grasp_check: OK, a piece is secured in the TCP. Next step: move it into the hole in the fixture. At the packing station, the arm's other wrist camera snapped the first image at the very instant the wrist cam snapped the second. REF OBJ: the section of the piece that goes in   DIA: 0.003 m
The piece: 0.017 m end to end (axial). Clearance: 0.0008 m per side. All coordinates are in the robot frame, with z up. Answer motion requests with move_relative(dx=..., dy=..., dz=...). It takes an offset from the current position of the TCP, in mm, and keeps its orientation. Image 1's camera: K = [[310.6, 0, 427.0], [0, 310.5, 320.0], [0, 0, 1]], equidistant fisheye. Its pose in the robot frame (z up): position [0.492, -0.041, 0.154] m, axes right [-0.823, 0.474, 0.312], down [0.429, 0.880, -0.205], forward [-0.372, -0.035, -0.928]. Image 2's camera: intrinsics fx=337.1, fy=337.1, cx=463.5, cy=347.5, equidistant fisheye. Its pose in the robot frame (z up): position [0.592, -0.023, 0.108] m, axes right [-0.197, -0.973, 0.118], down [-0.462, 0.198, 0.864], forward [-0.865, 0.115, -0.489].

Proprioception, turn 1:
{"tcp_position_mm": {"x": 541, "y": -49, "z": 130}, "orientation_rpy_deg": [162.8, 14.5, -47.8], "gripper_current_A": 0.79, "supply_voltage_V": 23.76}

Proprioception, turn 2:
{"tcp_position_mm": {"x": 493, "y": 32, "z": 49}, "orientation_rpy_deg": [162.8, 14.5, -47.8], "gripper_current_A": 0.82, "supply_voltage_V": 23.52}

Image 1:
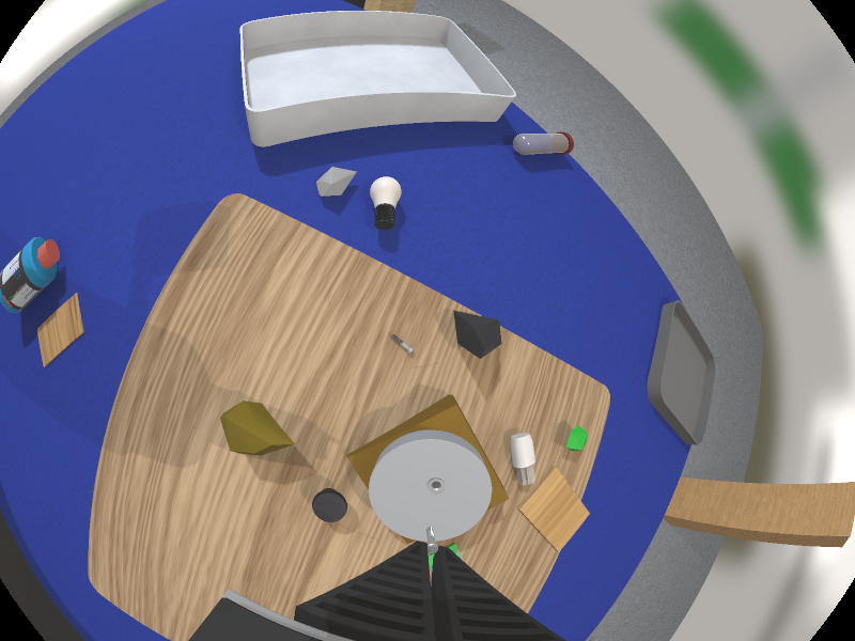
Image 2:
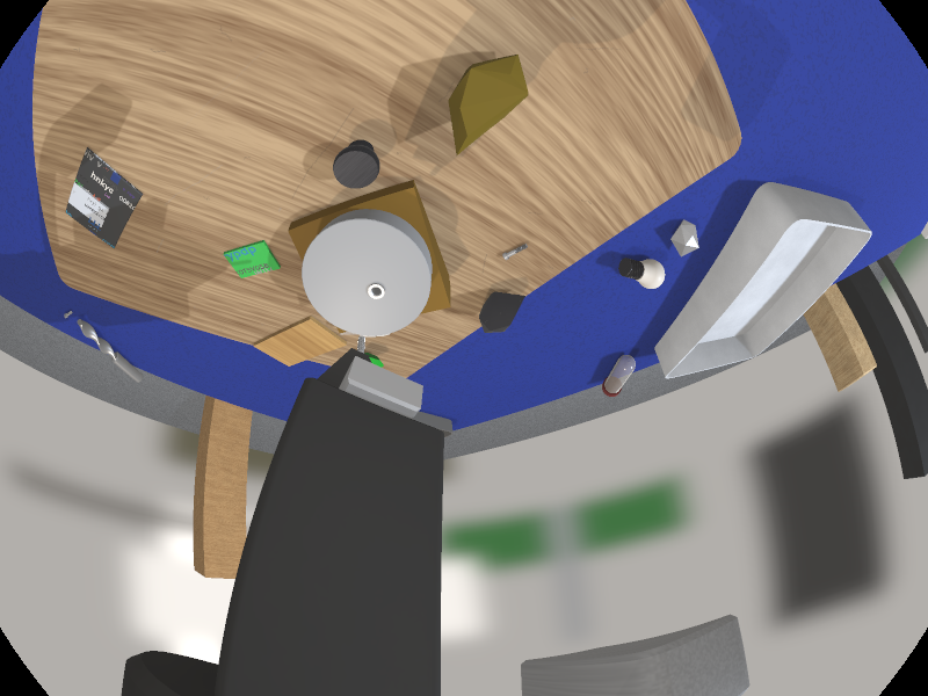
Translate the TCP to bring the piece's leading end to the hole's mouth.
move_relative(dx=-18, dy=2, dz=-39)
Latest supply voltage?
23.52 V
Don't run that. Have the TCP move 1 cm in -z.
move_relative(dx=0, dy=0, dz=-10)
